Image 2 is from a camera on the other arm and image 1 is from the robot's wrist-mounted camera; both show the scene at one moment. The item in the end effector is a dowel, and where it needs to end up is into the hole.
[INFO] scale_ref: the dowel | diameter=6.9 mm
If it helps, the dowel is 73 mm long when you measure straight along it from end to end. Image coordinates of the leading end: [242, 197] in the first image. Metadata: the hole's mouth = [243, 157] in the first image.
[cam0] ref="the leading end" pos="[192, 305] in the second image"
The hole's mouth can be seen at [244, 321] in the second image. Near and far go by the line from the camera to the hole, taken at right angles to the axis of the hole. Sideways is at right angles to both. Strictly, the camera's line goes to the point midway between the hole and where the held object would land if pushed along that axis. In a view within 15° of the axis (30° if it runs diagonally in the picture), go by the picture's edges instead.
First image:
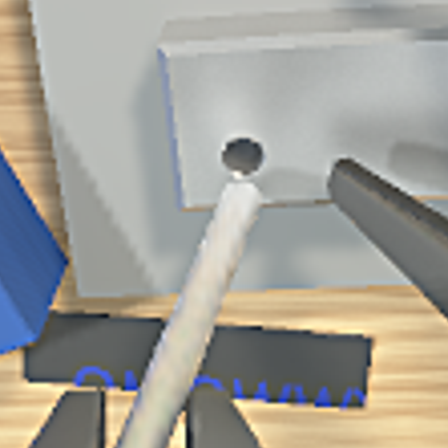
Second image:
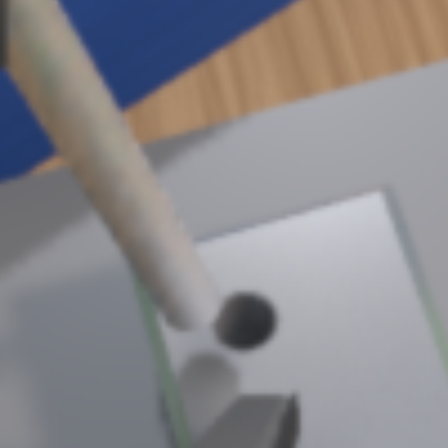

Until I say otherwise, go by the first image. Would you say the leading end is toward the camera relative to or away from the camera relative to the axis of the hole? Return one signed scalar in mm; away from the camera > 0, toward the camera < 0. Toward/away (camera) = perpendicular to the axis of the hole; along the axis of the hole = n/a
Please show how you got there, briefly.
The first image: leading end at [242, 197], hole at [243, 157]
The second image: leading end at [192, 305], hole at [244, 321]
Let g be the gap along the axis, d the offset away from the first image's camera, and s the offset to the right in the first image
s ≈ 0.8 mm
In the first image it looks 6.9 mm out along the axis: 0.4 g + 0.92 d = 6.9
In the second image it looks -4.9 mm across the axis (right is positive): -0.97 d - 0.23 s = -4.9
Solving: g = 6.1 mm, d = 4.9 mm
=> 4.9

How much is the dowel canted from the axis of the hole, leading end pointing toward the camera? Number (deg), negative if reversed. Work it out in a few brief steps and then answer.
Leading end at [242, 197]
50 mm back along its center line: [165, 387]
If it were straight, that would be at [219, 351]
The difference has a component of 48.4 px away from the camera
At about 5.93 px/mm, that's 48.4 / 5.93 = 8.2 mm
Its rear end leans asin(8.2 / 50) = 9° that way, so its leading end points toward the camera
=> 9
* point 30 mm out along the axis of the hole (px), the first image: [231, 233]
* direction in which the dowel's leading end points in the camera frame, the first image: [0.27, -0.62, 0.73]
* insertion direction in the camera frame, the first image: [0.12, -0.52, 0.85]
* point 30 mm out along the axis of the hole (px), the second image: [201, 181]
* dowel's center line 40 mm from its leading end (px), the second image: [46, 59]
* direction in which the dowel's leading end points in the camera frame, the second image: [0.16, 0.55, 0.82]
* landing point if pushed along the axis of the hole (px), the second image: [201, 331]
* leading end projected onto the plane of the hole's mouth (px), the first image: [244, 182]
